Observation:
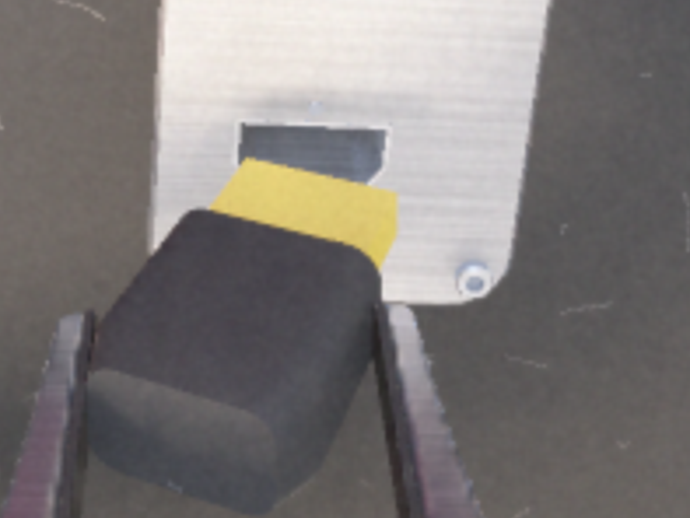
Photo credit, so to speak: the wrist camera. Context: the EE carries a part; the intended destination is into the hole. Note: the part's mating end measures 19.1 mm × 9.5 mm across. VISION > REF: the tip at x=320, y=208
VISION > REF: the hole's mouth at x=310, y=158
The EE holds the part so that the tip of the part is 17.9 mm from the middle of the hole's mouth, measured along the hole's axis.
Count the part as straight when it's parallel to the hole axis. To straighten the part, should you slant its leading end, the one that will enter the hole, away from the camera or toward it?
toward

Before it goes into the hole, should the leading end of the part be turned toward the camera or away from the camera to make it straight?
toward

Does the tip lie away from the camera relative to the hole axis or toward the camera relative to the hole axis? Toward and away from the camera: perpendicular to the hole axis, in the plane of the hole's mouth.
Toward

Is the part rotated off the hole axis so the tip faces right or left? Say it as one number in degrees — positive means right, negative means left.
24

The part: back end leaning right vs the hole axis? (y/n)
No

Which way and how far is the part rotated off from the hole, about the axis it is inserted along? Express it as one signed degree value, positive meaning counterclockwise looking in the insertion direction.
+5°

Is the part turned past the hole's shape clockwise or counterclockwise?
counterclockwise

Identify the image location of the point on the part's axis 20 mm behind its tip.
x=257, y=313

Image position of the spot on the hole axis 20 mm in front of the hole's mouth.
x=322, y=259

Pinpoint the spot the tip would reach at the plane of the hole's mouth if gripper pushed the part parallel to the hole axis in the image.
x=310, y=122

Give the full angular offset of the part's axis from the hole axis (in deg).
24°
